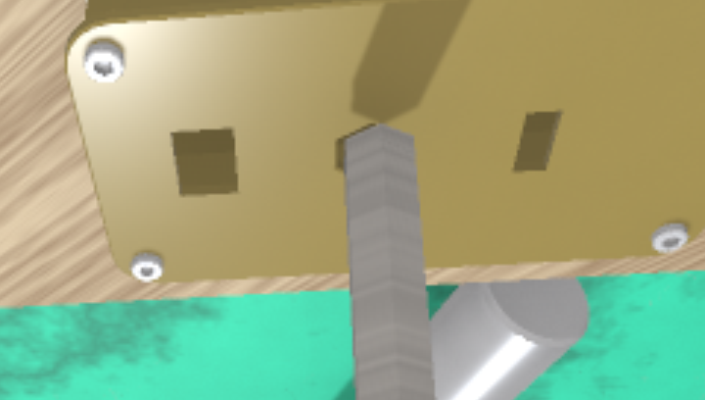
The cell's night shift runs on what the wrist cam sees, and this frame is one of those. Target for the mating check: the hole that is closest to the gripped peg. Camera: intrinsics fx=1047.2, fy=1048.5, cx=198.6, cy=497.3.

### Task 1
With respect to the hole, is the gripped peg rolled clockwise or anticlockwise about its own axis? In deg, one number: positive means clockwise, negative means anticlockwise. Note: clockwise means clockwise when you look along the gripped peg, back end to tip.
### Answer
0
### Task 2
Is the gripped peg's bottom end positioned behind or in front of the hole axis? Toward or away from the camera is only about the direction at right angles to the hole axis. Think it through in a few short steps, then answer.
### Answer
Tip at [378, 151], hole at [369, 153]
Gap along the axis ≈ 6.0 mm
Pushed straight in, it lands at [375, 118]
Its miss has a component of 33.5 px toward the viewer
Scale that way ≈ 5.39 px/mm
Offset = 33.5 / 5.39 = 6.2 mm
So: in front
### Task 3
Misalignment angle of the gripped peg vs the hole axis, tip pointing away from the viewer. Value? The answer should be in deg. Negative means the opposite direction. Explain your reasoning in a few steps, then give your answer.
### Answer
If it were straight, the gripped peg would be seen about 46° from end-on
It's seen about 49° from end-on
Its back end leans 49 - 46 = 3° away from the viewer, so its tip points toward the viewer
So: -3
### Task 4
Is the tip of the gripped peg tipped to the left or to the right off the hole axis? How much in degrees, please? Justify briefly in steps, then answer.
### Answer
Tip at [378, 151]
30 mm back along its center line: [390, 345]
If it were straight, that would be at [396, 337]
The difference has a component of 6.1 px to the left
At about 8.44 px/mm, that's 6.1 / 8.44 = 0.7 mm
Its back end leans asin(0.7 / 30) = 1° that way, so its tip points to the right
So: right, 1°
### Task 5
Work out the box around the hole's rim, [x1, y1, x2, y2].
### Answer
[336, 126, 402, 178]
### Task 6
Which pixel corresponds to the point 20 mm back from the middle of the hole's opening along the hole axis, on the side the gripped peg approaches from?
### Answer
[379, 265]
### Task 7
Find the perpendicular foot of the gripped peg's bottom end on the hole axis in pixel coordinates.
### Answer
[372, 185]
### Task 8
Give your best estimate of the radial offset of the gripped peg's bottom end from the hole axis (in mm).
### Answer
6.3 mm
